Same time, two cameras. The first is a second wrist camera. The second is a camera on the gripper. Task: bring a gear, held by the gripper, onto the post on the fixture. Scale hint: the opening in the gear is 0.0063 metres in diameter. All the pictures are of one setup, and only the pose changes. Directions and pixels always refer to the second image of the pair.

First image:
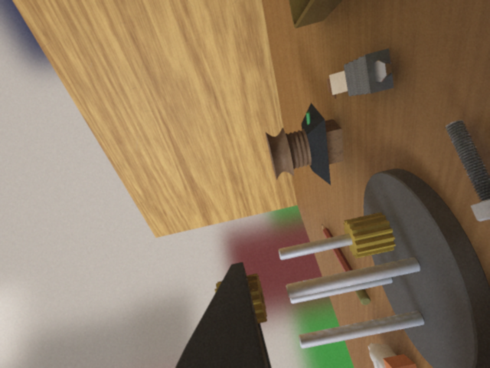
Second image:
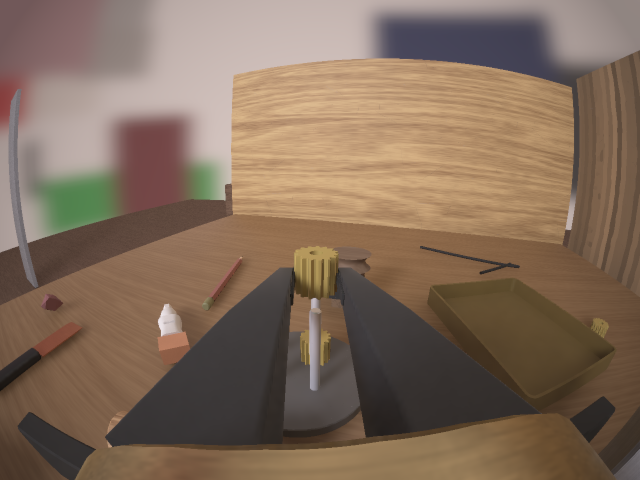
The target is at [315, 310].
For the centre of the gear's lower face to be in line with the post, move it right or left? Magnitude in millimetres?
0.0 mm

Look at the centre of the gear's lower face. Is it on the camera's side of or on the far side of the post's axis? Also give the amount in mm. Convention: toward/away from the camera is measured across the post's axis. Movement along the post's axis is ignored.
0.0 mm

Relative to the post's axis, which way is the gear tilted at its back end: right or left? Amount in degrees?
0.0°

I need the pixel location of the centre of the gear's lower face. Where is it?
[315, 289]

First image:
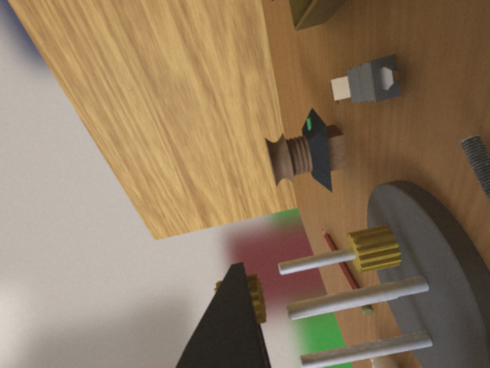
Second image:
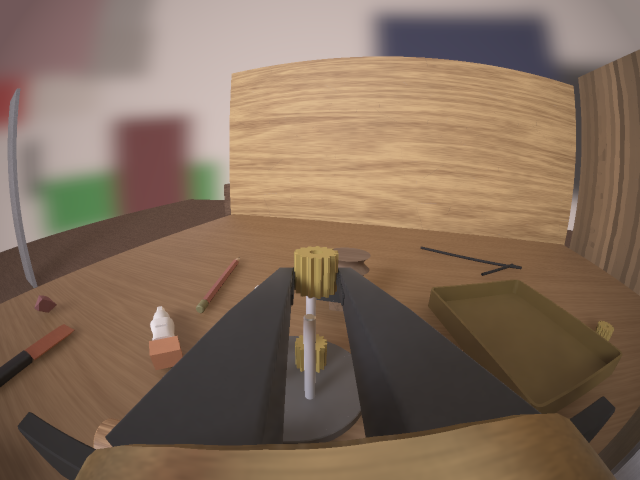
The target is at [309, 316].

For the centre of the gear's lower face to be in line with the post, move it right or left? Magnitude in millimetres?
left, 2.8 mm

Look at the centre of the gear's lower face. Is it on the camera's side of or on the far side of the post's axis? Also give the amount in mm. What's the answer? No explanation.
far side, 8.5 mm

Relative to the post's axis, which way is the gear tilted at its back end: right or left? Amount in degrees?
right, 0.1°

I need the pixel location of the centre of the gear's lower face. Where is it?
[315, 289]

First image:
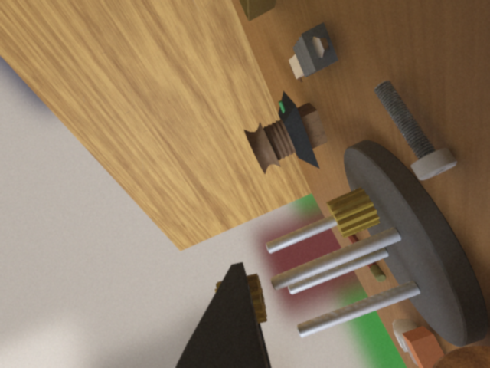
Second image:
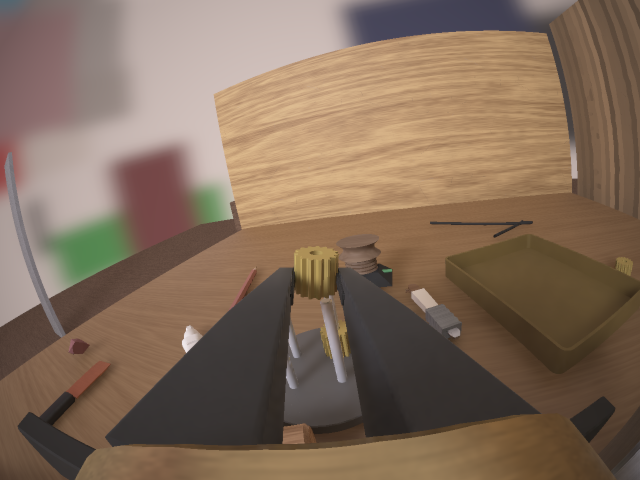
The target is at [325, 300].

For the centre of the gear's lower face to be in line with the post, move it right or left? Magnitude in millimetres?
right, 3.6 mm

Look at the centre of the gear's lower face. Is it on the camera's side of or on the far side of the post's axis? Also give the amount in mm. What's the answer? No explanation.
camera's side, 0.3 mm

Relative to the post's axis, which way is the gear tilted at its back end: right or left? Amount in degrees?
right, 11.8°

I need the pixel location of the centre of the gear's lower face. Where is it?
[315, 289]

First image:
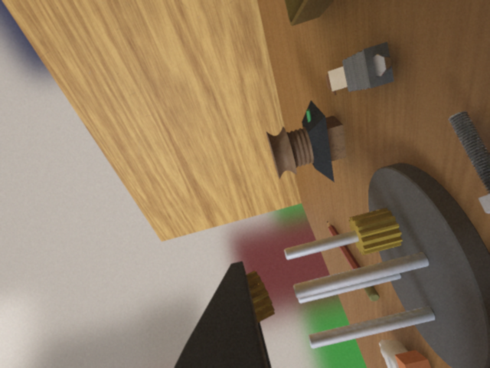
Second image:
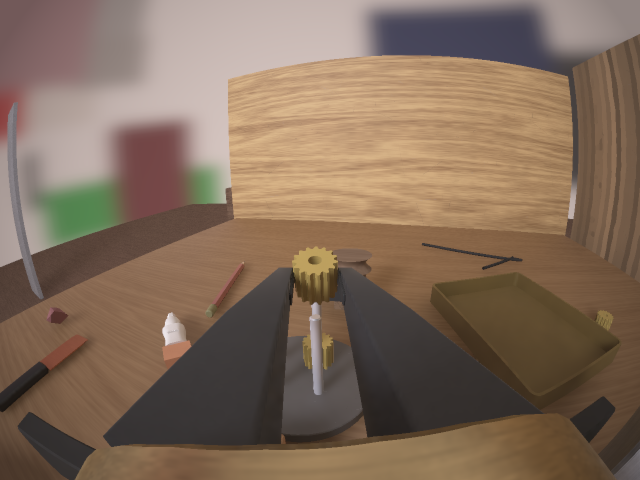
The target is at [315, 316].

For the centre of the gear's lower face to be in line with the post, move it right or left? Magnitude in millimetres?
left, 1.0 mm

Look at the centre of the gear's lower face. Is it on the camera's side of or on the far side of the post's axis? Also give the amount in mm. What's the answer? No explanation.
far side, 3.7 mm

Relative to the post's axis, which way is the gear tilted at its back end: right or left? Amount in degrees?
left, 0.7°

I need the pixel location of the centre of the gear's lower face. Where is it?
[316, 289]

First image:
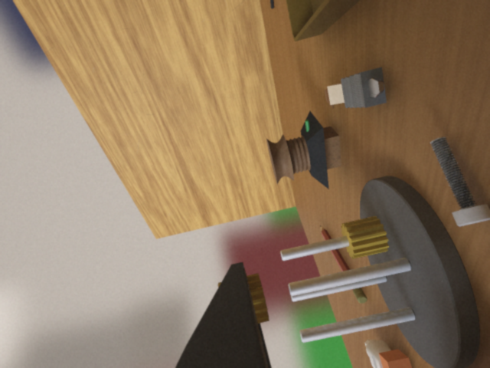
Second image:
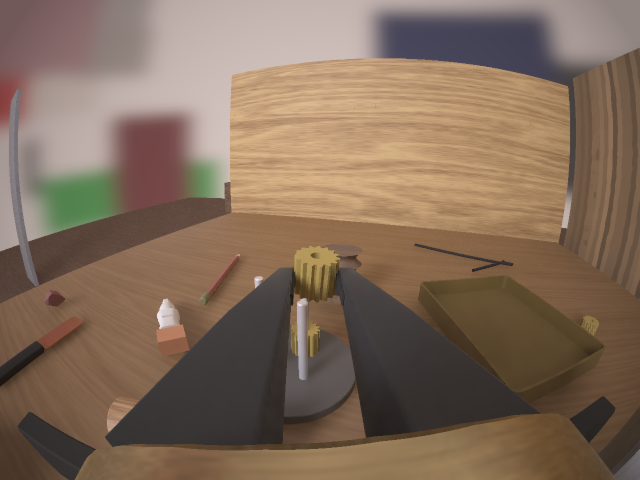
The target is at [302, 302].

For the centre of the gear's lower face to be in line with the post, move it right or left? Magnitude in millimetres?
left, 6.3 mm

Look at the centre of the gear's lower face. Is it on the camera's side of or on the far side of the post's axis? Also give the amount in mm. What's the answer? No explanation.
camera's side, 8.7 mm

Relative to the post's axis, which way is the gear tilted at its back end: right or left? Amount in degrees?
right, 3.5°

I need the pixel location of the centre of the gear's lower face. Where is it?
[314, 289]
